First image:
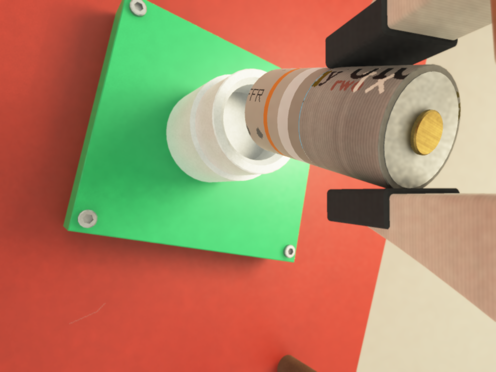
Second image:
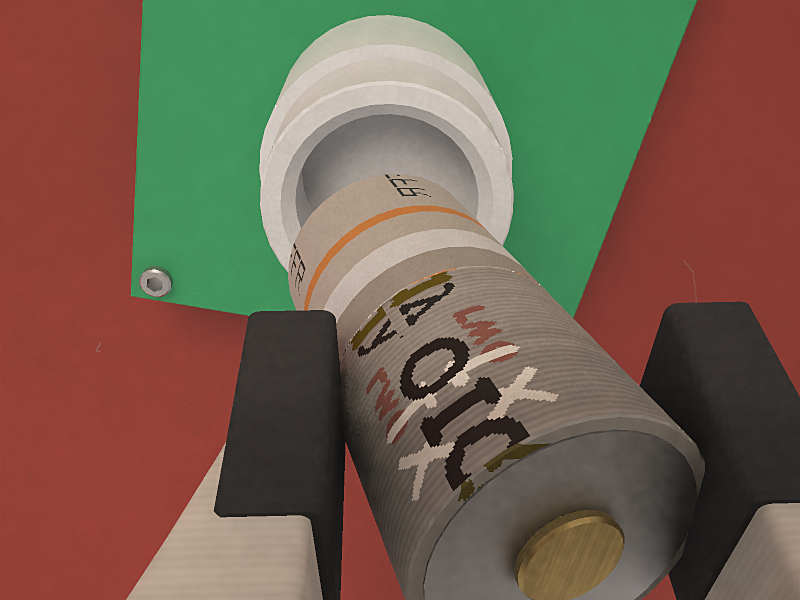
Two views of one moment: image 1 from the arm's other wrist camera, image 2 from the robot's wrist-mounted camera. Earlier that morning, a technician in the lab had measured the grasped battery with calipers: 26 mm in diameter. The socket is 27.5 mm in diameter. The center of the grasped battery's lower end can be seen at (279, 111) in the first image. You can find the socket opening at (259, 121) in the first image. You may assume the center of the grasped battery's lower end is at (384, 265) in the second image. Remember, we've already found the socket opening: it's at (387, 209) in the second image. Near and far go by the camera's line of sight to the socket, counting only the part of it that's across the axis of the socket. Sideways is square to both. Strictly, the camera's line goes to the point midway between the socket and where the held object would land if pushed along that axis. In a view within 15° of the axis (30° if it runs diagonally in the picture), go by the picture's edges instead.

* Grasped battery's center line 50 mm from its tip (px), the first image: (423, 132)
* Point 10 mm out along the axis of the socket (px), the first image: (276, 116)
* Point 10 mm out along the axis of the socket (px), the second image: (388, 239)
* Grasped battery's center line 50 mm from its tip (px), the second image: (565, 551)
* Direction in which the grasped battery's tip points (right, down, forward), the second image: [-0.30, -0.48, 0.82]
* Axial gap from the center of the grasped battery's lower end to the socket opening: 14.0 mm
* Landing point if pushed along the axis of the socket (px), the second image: (383, 222)
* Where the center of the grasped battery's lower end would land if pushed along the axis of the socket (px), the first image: (255, 119)
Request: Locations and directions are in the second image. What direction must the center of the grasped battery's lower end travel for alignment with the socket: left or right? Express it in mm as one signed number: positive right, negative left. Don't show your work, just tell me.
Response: 0.6
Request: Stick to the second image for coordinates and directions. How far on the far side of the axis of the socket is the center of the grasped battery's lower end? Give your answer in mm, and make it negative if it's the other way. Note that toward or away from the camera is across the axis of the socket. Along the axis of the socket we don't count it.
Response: 2.0
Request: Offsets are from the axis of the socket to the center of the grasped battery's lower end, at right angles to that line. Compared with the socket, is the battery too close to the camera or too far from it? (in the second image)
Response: Too far
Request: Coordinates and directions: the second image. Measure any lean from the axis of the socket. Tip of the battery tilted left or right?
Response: Left
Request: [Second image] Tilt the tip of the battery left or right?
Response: Right
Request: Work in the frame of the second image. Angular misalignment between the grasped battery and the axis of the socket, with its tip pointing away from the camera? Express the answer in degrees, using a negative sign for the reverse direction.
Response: -0.3
